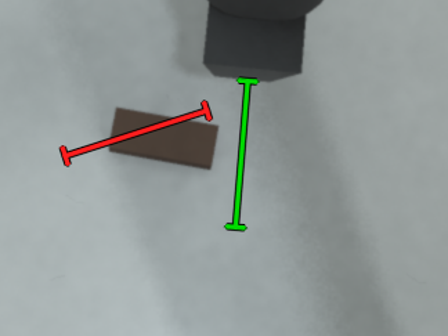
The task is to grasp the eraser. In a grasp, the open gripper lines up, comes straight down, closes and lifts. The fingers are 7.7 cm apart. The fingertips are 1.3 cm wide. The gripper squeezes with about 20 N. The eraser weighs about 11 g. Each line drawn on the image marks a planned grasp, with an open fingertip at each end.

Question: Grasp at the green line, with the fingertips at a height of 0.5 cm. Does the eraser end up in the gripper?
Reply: No
